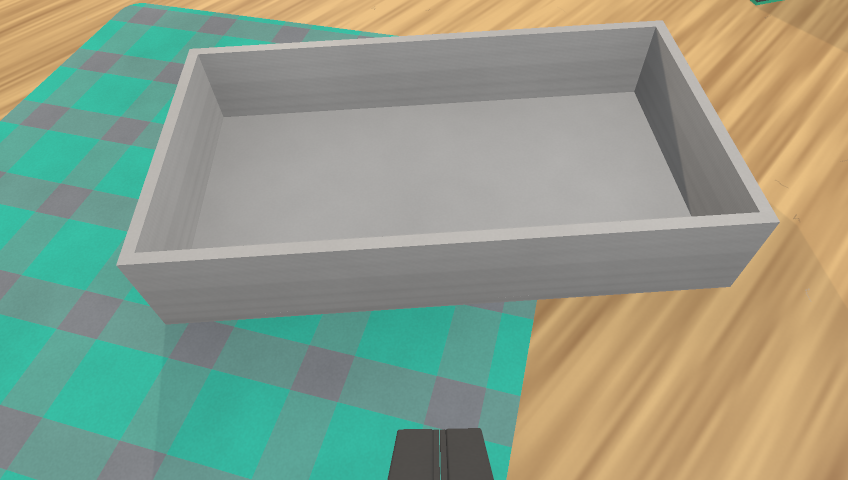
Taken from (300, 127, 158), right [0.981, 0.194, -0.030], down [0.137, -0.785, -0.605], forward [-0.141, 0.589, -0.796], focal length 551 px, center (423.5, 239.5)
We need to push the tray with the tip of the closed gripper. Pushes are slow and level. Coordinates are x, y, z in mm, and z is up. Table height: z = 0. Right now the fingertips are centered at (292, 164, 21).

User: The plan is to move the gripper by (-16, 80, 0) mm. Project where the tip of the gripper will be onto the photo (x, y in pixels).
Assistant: (435, 203)

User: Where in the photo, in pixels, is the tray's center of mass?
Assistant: (437, 170)

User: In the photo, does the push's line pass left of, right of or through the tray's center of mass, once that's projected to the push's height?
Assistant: Through it

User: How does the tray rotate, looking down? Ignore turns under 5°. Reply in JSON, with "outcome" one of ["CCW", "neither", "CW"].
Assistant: {"outcome": "neither"}

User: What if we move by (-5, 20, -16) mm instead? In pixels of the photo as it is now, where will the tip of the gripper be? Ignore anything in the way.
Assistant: (435, 402)
